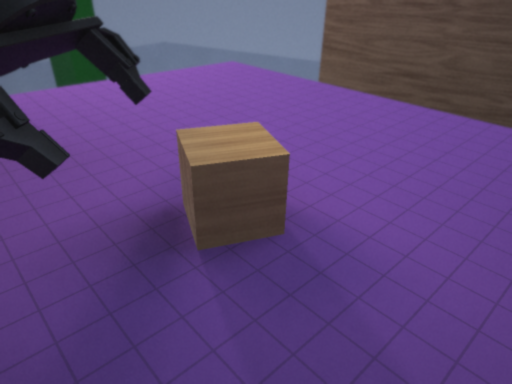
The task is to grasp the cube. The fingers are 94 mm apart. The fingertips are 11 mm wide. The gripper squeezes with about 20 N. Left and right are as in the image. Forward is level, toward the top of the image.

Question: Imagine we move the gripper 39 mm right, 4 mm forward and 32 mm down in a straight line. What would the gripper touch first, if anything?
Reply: Nothing
